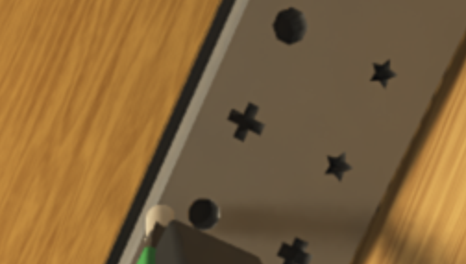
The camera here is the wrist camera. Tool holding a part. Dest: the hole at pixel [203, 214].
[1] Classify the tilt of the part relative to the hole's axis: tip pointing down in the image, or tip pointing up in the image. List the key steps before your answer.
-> Tip at [161, 218]
10 mm back along its center line: [161, 232]
If it were straight, that would be at [165, 223]
The difference has a component of 9.2 px down in the image
At about 5.08 px/mm, that's 9.2 / 5.08 = 1.8 mm
Its back end leans asin(1.8 / 10) = 10° that way, so its tip points up in the image
Answer: Up
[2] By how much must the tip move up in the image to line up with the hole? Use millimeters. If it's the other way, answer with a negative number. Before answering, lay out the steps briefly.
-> Tip at [161, 218], hole at [203, 214]
Gap along the axis ≈ 3.6 mm
Pushed straight in, it lands at [160, 216]
Its miss has a component of 2.4 px down in the image
Scale that way ≈ 4.71 px/mm
Offset = 2.4 / 4.71 = 0.5 mm
Answer: 0.5
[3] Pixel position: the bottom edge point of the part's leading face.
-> [161, 232]
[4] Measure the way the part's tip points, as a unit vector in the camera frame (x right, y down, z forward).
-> [-0.02, -0.40, 0.92]
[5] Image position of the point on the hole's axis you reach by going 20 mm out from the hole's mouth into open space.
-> [216, 224]
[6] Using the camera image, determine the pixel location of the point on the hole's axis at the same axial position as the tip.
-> [206, 215]
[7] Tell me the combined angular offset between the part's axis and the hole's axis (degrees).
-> 11
